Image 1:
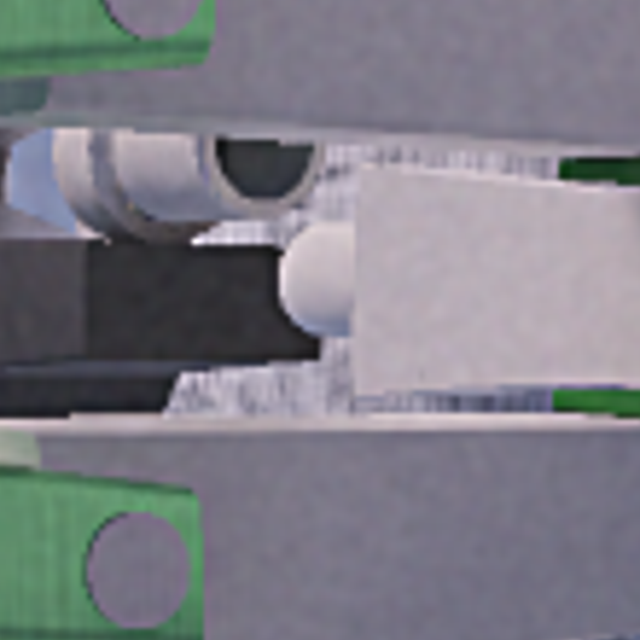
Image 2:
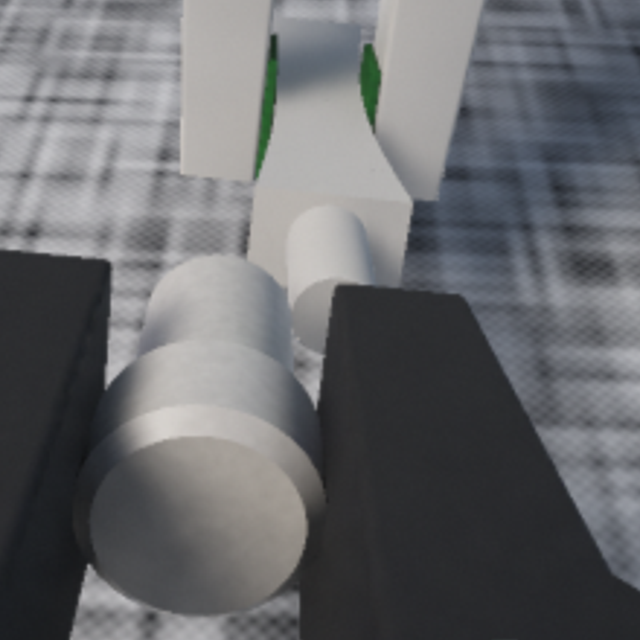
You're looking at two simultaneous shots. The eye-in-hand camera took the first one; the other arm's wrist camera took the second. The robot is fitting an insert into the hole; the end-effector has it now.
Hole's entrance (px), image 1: (264, 143)
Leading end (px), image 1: (324, 279)
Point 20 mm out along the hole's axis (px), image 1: (407, 134)
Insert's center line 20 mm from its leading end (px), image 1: (468, 283)
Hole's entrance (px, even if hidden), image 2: (219, 319)
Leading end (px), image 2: (334, 317)
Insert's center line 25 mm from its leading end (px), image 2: (322, 195)
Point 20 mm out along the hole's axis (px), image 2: (229, 217)
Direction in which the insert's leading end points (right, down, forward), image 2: [0.01, 0.41, -0.91]
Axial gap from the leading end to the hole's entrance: 6.0 mm
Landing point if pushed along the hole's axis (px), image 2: (339, 355)
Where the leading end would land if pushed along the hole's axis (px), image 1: (284, 278)
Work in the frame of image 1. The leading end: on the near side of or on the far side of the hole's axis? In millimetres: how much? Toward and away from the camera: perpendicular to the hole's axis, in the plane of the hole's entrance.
1.5 mm to the far side
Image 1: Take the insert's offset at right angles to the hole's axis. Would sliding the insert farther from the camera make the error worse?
Yes
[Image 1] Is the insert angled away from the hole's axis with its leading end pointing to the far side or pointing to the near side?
Far side
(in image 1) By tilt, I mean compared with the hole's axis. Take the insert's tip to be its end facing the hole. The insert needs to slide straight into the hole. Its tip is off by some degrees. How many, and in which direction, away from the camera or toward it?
2.0 degrees, away from the camera.
